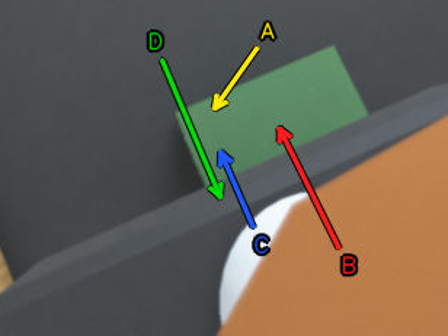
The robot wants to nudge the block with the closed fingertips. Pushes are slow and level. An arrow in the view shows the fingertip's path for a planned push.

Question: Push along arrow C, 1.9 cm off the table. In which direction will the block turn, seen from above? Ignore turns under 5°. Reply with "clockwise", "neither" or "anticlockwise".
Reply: clockwise
